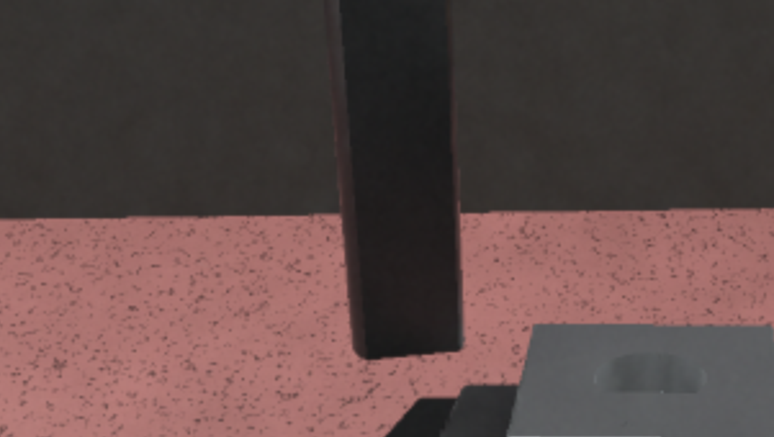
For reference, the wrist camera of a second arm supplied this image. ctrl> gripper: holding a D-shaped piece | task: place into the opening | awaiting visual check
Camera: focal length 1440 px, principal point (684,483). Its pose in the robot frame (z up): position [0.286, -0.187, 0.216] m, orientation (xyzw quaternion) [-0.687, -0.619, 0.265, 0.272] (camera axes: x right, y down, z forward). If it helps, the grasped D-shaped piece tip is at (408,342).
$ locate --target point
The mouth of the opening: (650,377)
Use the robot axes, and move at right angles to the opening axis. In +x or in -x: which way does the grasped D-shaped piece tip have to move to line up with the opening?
+x
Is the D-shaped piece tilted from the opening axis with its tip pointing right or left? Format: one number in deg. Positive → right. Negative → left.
-2.2
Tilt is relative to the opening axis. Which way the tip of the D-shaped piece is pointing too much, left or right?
It points too much to the left.
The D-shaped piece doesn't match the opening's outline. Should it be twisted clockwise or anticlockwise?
clockwise
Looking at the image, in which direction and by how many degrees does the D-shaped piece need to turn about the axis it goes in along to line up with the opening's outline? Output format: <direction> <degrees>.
clockwise 19.1
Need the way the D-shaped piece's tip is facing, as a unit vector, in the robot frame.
[0.24, -0.09, -0.97]
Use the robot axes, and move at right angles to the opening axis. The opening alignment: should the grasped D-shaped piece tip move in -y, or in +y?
+y
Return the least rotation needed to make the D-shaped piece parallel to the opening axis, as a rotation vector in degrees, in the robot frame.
[2, 0, 1]
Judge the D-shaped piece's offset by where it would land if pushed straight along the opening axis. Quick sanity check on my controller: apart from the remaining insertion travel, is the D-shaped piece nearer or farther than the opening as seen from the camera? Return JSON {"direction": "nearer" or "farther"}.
{"direction": "farther"}
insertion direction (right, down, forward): [-0.01, 0.86, 0.52]
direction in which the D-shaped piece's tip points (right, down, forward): [-0.04, 0.86, 0.51]
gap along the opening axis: 3.2 mm
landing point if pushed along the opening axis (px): (411,375)
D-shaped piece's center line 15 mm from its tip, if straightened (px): (391,173)
